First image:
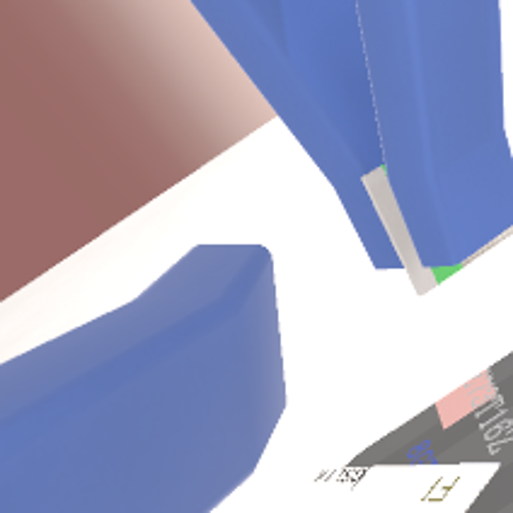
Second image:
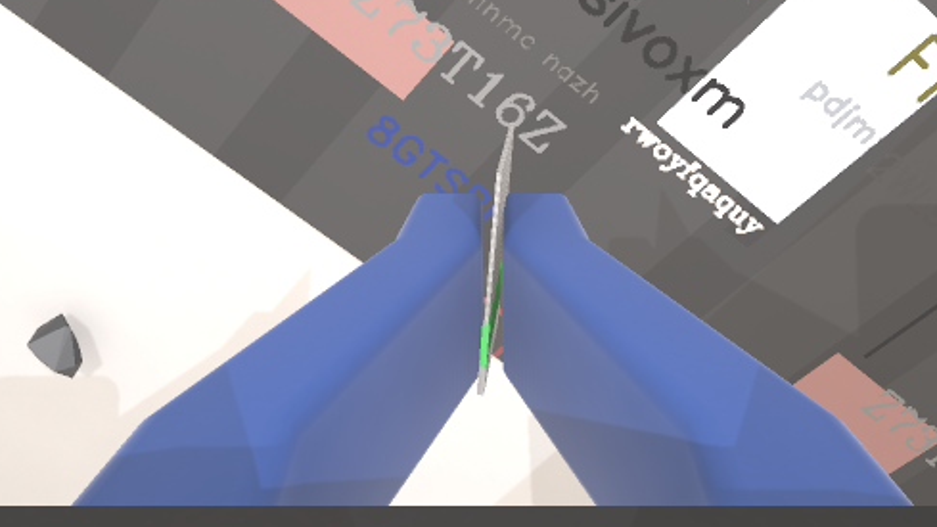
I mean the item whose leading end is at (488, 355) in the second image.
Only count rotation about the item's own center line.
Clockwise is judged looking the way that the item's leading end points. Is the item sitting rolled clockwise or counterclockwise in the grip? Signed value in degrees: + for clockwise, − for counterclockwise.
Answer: +5
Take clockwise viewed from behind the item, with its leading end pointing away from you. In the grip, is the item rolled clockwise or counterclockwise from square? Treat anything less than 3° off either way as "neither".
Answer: Clockwise
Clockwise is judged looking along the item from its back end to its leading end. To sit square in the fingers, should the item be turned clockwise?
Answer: No
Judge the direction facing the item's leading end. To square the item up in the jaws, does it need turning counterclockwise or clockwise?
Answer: Clockwise
